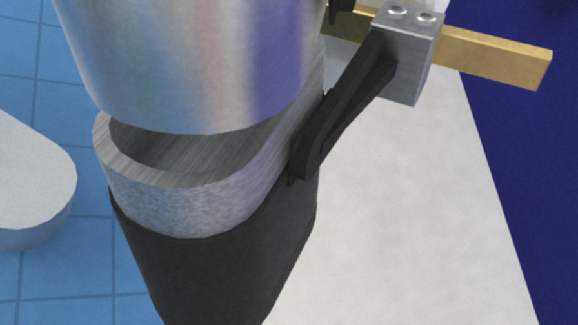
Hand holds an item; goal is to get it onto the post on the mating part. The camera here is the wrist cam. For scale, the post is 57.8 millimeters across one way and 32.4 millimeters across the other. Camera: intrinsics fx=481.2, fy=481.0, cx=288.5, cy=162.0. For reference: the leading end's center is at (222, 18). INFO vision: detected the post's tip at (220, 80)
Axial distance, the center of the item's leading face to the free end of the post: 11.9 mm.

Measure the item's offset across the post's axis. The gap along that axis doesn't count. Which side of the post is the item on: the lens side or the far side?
the far side
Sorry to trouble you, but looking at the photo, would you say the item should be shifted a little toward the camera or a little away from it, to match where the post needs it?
toward
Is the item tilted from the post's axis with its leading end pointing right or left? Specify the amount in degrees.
0°
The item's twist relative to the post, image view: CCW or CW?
CCW
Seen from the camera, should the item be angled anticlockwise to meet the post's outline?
No
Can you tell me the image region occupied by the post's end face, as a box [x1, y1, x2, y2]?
[91, 7, 324, 187]
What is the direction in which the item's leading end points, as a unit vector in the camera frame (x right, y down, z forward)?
[-0.01, 0.67, 0.74]
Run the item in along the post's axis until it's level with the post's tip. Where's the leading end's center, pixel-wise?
(227, 69)
